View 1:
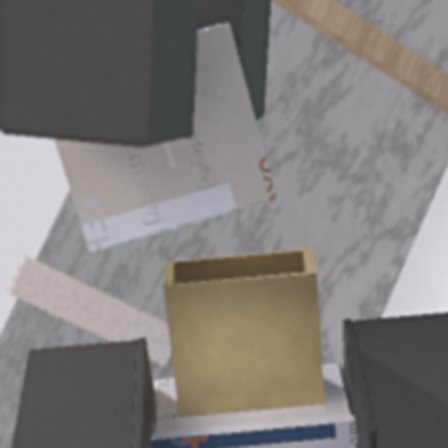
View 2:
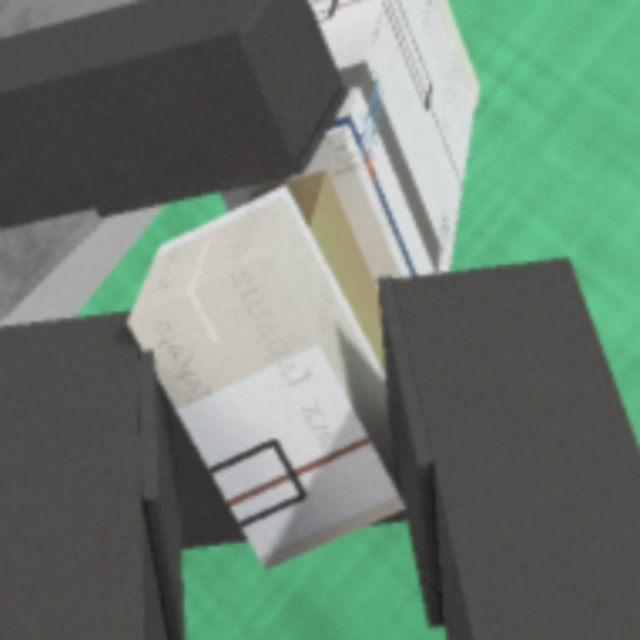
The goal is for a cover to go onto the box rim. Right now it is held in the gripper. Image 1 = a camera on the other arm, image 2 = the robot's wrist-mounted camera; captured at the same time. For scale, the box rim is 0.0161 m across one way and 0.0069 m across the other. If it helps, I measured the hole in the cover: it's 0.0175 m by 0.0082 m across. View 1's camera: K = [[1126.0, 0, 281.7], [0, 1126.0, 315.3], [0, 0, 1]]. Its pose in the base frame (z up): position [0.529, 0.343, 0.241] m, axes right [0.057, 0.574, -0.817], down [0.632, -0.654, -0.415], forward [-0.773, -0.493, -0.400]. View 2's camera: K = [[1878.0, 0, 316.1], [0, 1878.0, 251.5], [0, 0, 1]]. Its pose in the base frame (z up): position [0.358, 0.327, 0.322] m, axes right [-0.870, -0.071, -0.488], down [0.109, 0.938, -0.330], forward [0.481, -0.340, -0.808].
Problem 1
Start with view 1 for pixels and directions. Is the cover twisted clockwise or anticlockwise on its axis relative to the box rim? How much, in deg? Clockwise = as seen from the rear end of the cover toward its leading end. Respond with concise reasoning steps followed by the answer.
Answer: Across its leading end, its midline runs from (91,244) to (269,192)
Matched to the box rim, that would run from (92,242) to (270,194)
So it's rolled about 7° anticlockwise
So: 7° anticlockwise

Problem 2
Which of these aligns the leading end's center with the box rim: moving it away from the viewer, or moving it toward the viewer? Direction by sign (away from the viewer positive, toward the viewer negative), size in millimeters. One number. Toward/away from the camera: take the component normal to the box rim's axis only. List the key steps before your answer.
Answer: View 1: leading end at (181,218), box rim at (239,267)
View 2: leading end at (283,328), box rim at (297,358)
Let g be the gap along the axis, d the offset away from view 1's camera, and s the offset to the right in view 1
s ≈ -5.6 mm
In view 1 it looks 5.7 mm out along the axis: 0.92 g + 0.39 d + 0.01 s = 5.7
In view 2 it looks -1.5 mm across the axis (right is positive): 0.81 d + 0.59 s = -1.5
Solving: g = 5.3 mm, d = 2.2 mm
So: -2.2

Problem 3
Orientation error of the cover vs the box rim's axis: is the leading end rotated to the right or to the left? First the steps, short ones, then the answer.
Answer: Leading end at (181,218)
10 mm back along its center line: (154,127)
If it were straight, that would be at (171,127)
The difference has a component of 17.4 px to the left
At about 9.7 px/mm, that's 17.4 / 9.7 = 1.8 mm
Its rear end leans asin(1.8 / 10) = 10° that way, so its leading end points to the right
So: right

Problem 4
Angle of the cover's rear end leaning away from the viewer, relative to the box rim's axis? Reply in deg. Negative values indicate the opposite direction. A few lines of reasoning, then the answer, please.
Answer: If it were straight, the cover would be seen about 70° from end-on
It's seen about 81° from end-on
Its rear end leans 81 - 70 = 11° away from the viewer, so its leading end points toward the viewer
So: 11

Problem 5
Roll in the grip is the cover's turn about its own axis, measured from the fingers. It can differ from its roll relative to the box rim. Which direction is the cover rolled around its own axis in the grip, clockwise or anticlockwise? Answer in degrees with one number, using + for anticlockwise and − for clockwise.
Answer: 21
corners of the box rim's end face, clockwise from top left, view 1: (164,261), (311,248), (317,272), (163,286)
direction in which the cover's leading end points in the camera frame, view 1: [0.26, 0.93, 0.27]
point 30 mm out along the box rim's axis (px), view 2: (230,605)
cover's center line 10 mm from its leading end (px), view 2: (275,374)
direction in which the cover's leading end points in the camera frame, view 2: [0.04, -0.28, 0.96]
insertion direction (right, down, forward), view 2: [0.14, -0.49, 0.86]
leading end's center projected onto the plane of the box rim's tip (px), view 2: (294,292)
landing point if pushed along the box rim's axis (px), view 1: (186,264)

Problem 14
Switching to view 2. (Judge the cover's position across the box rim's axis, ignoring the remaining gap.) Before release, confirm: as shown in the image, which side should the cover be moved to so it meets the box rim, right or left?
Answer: Right
